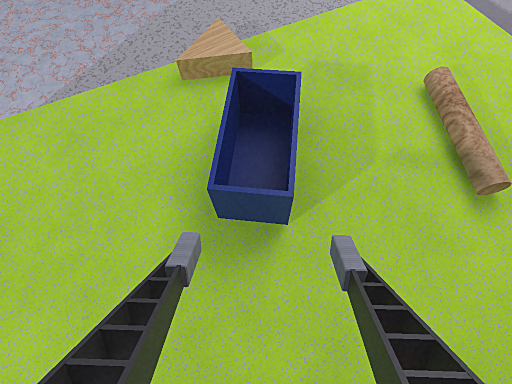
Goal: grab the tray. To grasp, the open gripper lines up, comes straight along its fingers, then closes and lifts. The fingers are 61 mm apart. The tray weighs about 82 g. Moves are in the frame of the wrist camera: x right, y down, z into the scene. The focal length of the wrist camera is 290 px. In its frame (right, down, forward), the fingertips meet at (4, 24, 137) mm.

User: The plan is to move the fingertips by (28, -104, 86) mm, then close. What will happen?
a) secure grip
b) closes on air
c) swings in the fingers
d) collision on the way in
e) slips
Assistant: b

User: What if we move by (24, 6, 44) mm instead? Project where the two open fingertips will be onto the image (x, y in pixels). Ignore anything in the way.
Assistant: (253, 239) and (351, 241)

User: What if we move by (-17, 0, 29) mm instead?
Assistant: (180, 233) and (286, 235)

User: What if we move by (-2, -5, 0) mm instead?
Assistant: (197, 231) and (327, 234)

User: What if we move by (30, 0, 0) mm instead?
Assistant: (264, 242) and (394, 244)

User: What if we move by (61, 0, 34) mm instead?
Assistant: (314, 232) and (419, 234)

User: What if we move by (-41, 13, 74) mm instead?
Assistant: (163, 242) and (246, 244)

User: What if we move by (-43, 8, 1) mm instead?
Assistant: (111, 258) and (238, 261)
